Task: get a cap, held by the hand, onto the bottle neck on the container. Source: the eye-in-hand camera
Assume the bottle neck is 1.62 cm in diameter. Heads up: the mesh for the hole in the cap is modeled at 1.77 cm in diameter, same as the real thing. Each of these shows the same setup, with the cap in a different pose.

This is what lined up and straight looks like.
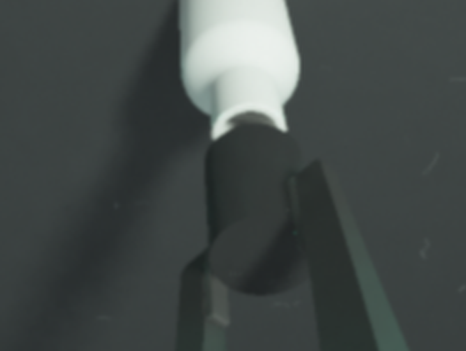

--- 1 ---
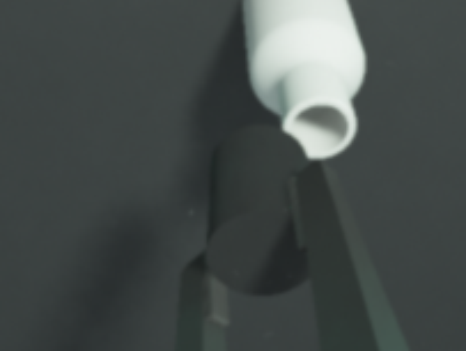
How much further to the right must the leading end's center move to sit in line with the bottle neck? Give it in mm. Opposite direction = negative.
13.9
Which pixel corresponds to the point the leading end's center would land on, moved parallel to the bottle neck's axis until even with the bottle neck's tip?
(256, 131)

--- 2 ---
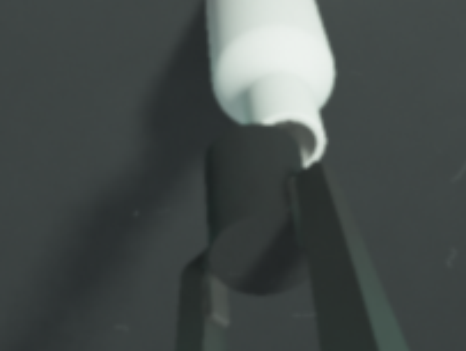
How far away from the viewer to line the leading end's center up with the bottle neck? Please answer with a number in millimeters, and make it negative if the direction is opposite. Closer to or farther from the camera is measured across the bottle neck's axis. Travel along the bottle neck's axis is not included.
-1.7
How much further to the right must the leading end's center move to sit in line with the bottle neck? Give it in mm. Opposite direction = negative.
7.5
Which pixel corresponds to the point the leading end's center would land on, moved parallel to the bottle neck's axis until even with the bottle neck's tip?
(252, 157)

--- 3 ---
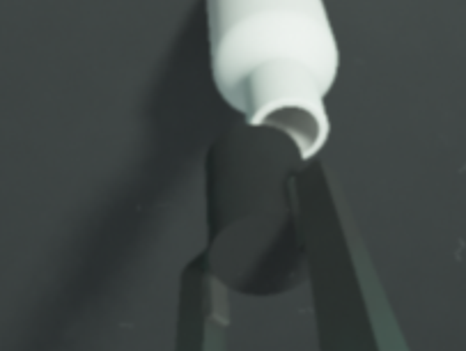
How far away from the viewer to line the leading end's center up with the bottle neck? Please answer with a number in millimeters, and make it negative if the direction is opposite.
-6.4
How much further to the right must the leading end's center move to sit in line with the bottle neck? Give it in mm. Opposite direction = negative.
8.1
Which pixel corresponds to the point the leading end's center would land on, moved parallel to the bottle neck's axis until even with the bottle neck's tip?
(253, 162)

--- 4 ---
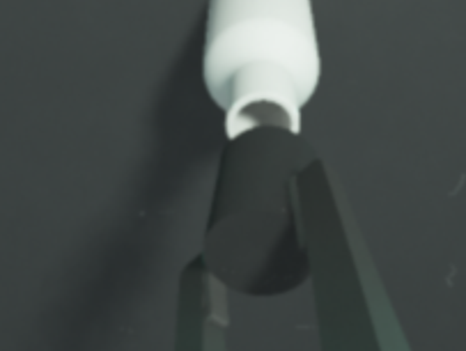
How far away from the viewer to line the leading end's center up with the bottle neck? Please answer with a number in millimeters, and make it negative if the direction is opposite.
-1.8
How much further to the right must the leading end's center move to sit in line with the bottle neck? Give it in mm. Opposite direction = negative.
-1.1
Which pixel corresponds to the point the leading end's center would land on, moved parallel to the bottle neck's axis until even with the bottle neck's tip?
(267, 131)

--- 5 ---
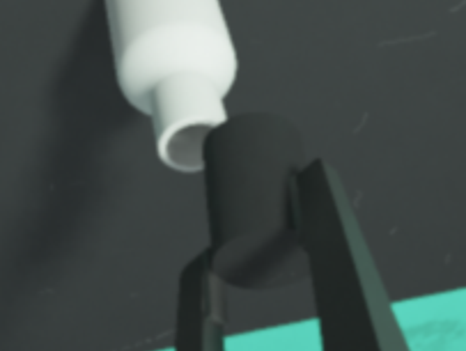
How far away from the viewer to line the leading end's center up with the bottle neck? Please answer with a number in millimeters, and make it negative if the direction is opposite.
5.6
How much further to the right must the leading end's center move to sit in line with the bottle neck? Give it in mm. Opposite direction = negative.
-11.6
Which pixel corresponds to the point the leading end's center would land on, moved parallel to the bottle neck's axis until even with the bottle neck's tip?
(241, 113)
